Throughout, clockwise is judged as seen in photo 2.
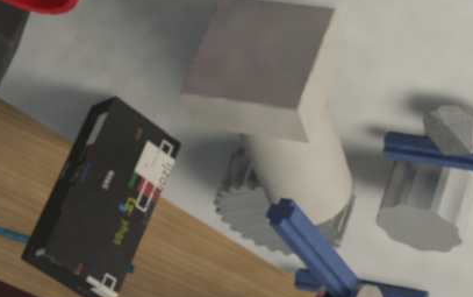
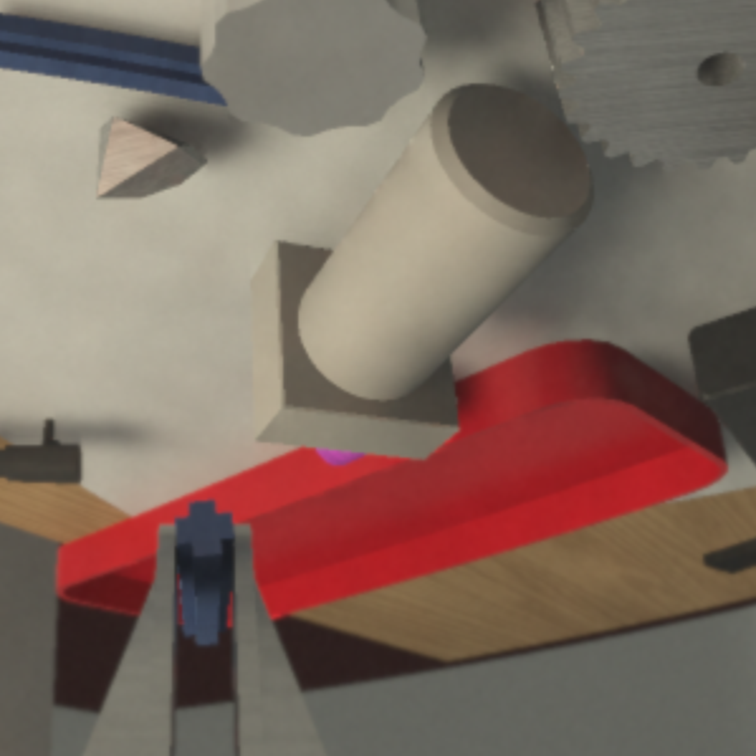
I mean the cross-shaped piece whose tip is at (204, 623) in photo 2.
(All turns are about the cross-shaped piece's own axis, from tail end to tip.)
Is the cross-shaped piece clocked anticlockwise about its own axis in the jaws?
yes
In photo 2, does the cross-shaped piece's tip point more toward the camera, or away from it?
away
